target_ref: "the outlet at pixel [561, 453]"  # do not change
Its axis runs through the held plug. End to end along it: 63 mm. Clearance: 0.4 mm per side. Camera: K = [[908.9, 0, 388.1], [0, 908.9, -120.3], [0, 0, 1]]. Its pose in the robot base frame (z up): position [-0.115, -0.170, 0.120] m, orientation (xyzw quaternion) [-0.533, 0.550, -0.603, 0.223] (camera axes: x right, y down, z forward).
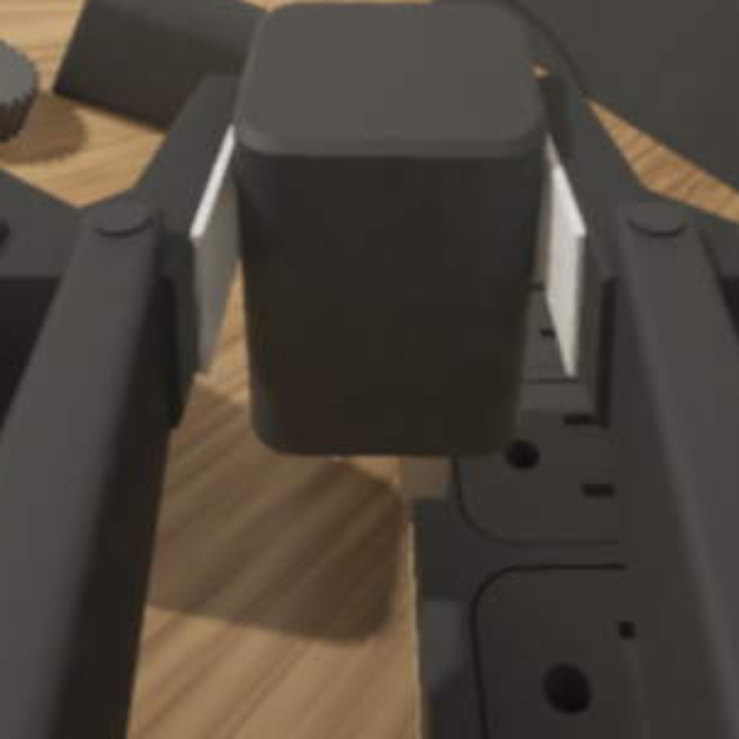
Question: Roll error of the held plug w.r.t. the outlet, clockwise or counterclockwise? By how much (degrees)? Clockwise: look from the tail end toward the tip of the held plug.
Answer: 1° clockwise

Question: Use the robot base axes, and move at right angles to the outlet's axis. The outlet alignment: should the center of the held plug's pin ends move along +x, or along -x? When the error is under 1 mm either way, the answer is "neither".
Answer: -x

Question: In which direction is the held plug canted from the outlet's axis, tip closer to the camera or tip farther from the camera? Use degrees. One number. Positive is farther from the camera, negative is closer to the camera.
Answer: 11

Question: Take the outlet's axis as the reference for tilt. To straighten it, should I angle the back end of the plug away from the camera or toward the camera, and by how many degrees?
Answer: Away from the camera, 11 degrees

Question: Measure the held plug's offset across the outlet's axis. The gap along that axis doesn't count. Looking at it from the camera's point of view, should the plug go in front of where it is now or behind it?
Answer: behind

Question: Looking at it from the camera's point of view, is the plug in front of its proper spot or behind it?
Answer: front

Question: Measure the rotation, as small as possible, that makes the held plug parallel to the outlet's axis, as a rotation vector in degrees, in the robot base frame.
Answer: [3, 10, -4]

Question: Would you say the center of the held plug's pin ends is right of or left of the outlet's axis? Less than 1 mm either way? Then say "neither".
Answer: left

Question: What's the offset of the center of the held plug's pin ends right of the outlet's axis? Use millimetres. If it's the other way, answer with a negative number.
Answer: -25.2

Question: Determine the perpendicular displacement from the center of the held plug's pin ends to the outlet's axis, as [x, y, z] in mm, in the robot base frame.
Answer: [-2.3, -24.7, 10.4]
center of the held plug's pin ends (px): (383, 447)
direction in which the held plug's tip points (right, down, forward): [-0.01, 0.92, 0.38]
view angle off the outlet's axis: 47°
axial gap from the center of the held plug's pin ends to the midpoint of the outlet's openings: 7.5 mm
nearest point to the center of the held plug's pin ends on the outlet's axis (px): (562, 409)
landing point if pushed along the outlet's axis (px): (383, 493)
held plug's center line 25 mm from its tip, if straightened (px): (383, 286)
